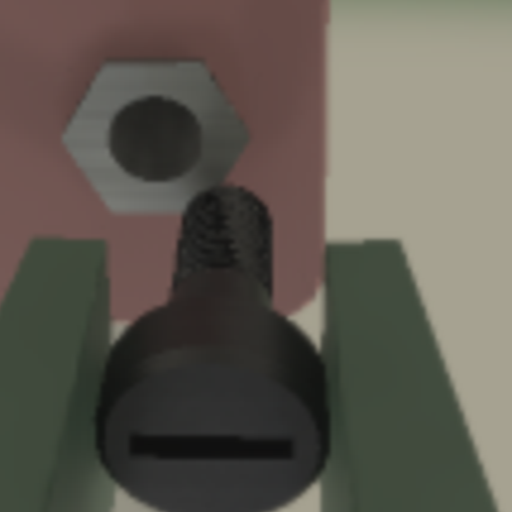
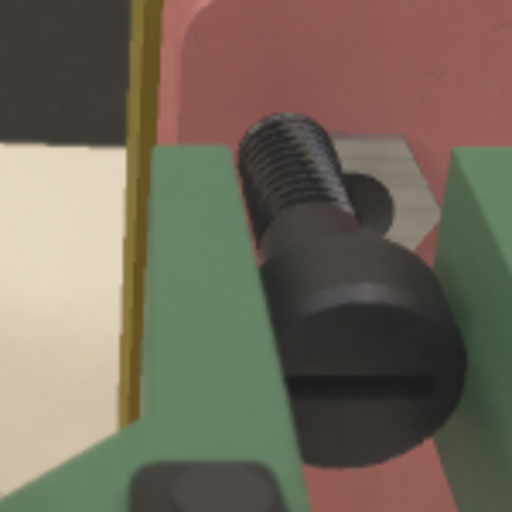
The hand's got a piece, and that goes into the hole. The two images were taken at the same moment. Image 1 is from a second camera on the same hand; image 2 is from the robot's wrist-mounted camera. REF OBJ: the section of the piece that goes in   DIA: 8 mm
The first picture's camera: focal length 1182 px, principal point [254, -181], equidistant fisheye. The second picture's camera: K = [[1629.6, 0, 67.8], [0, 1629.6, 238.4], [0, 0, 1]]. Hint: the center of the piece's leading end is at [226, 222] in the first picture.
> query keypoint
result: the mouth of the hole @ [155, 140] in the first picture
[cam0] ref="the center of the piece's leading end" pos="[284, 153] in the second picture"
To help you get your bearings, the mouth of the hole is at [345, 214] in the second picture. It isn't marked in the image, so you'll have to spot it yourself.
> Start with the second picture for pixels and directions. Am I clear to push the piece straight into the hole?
No. Swing the piece's tail end 2.4° left, pivoting on its tip. Shift the piece 4 mm right and 8 mm away from the camera. Then slide it straight in.
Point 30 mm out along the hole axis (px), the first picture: [133, 333]
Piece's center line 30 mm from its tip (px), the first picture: [211, 439]
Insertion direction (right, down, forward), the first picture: [-0.03, -0.15, 0.99]
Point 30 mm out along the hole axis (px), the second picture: [405, 444]
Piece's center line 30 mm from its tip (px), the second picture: [351, 379]
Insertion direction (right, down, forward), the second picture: [0.01, -0.54, 0.84]
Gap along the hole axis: 2 mm
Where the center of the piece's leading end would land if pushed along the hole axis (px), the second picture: [281, 140]
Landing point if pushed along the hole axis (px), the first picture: [226, 211]
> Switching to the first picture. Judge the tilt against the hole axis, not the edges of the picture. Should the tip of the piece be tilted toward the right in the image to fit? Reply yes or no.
no
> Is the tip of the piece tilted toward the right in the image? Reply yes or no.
yes
